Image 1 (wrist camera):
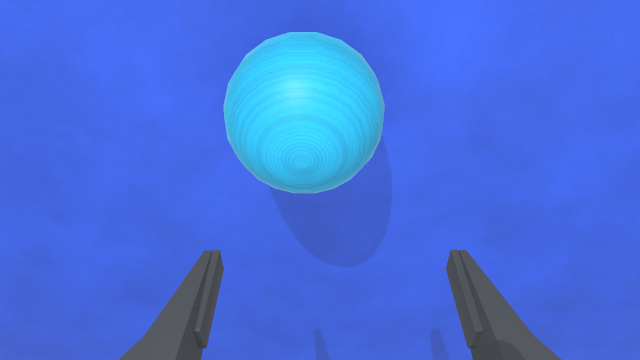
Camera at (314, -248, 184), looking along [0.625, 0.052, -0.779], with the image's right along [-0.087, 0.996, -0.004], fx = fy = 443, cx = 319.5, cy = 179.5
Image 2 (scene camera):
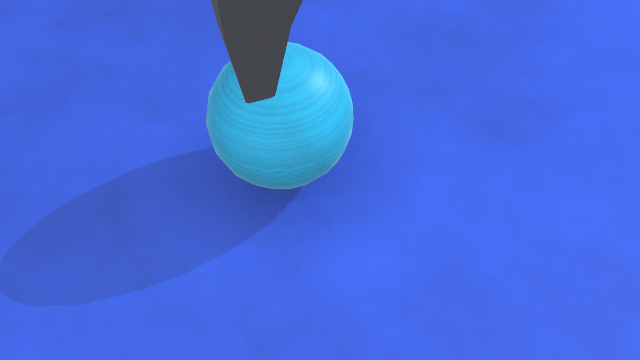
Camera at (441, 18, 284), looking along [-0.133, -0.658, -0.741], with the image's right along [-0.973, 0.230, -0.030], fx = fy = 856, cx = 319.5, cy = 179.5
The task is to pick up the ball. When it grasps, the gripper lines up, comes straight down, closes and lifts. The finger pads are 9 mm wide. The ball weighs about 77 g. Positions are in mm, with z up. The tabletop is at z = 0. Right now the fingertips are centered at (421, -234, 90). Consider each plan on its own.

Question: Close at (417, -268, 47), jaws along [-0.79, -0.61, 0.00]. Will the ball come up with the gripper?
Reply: No.

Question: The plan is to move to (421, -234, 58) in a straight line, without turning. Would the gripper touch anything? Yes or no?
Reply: No

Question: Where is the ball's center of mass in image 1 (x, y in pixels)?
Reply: (304, 114)
